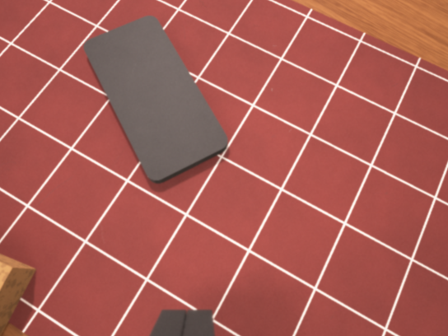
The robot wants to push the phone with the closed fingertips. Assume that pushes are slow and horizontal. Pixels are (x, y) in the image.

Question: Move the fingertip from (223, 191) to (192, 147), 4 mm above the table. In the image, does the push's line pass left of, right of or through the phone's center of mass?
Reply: Through it

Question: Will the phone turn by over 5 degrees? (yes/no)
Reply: no
